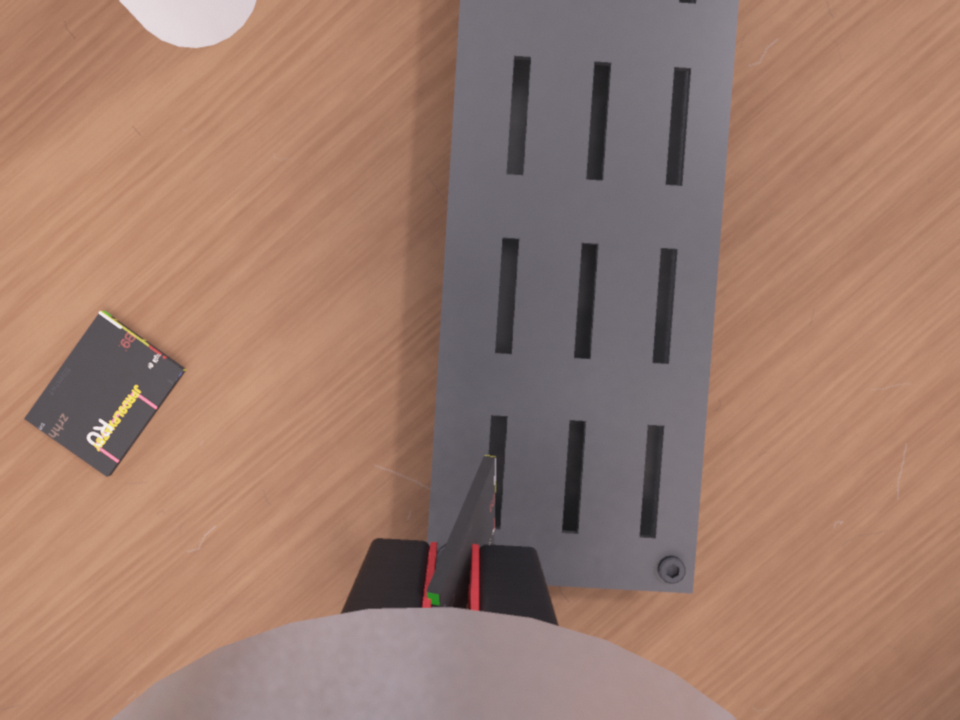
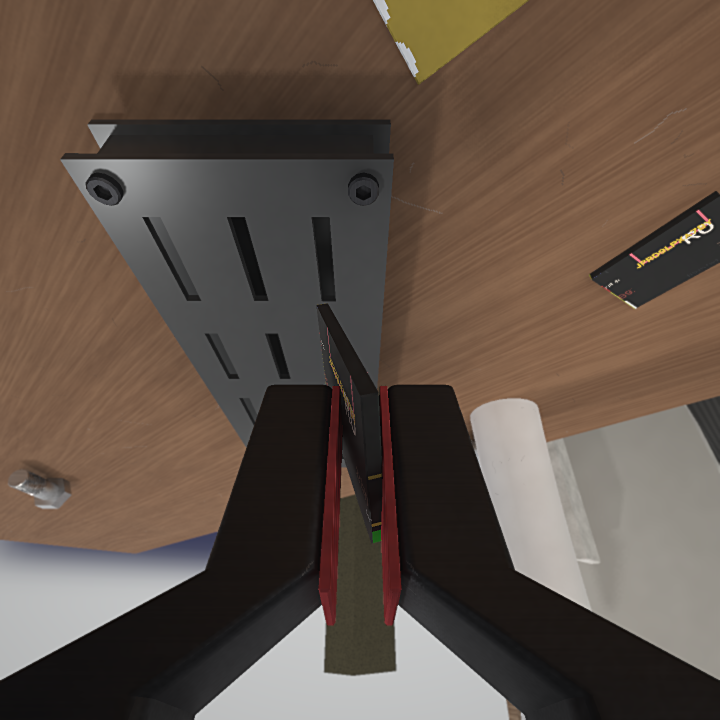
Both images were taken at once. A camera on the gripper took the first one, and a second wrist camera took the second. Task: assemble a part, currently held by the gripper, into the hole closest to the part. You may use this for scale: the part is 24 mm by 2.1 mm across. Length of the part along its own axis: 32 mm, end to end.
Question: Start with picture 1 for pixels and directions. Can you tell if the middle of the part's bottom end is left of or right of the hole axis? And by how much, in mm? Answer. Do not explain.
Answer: left, 2.2 mm

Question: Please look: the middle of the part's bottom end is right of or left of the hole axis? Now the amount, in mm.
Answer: left, 2.2 mm

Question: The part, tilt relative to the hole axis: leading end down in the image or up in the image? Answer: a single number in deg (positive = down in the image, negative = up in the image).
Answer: -27

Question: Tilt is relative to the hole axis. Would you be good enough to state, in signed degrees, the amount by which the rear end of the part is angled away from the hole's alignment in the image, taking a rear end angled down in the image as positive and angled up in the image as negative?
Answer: +27°

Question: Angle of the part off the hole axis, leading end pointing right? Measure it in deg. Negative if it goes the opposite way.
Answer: 16

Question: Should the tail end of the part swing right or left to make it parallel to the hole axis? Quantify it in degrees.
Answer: right, 16 deg

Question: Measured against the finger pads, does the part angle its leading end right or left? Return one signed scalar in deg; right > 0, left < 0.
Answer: 14

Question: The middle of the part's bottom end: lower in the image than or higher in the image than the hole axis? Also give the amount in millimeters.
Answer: lower, 0.5 mm
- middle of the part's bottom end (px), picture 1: (489, 505)
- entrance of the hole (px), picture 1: (495, 472)
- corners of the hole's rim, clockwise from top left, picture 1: (490, 415), (507, 416), (500, 529), (483, 528)
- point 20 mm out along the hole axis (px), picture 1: (499, 492)
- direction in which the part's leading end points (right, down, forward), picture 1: [0.26, -0.50, 0.82]
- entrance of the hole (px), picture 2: (325, 264)
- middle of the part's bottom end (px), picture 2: (328, 362)
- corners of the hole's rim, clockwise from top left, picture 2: (311, 217), (329, 217), (335, 301), (321, 301)
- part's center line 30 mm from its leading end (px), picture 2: (370, 466)
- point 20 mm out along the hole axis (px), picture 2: (320, 331)
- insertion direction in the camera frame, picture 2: [0.00, -0.83, 0.56]
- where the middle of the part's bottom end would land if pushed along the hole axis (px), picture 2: (334, 261)
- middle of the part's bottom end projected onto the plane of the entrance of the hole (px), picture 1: (486, 474)
